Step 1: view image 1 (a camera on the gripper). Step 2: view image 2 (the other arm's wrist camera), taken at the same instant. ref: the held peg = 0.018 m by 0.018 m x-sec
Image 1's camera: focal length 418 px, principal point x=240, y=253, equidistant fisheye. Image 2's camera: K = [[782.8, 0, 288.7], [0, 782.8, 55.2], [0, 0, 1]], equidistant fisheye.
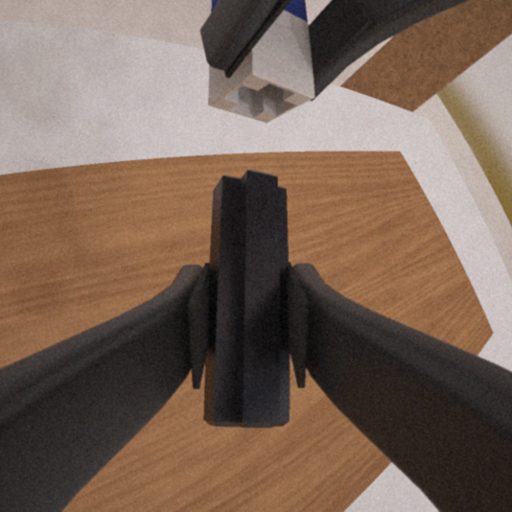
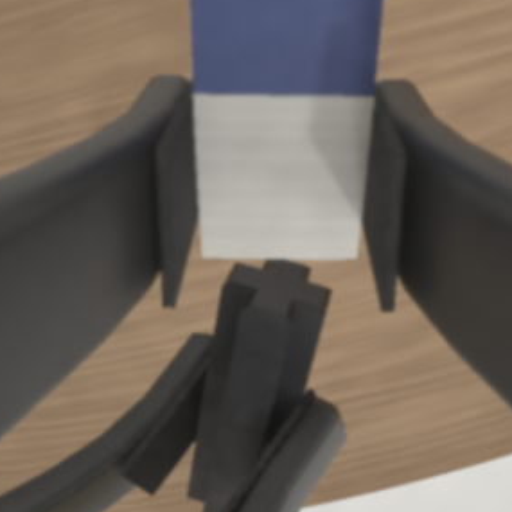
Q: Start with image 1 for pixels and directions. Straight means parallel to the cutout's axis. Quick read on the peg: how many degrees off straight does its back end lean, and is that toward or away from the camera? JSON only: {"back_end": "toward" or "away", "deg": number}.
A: {"back_end": "toward", "deg": 13}
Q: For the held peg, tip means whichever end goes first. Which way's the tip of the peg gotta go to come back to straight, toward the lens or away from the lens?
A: Toward
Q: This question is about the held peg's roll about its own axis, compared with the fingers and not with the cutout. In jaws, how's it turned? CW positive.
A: +21°
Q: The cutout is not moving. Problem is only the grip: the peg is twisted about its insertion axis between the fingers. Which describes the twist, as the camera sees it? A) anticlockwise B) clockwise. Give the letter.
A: B
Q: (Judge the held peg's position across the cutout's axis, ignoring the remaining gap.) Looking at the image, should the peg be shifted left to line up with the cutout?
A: No
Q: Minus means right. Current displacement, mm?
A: 3 mm
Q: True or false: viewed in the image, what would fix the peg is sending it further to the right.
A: True
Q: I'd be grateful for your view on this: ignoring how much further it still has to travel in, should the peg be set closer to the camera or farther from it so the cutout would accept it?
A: closer
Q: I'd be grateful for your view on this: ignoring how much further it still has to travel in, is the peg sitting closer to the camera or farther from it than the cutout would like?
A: farther
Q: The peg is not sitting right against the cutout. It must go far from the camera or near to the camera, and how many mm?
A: Near to the camera, by 5 mm.
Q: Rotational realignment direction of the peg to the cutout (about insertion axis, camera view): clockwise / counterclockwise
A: clockwise
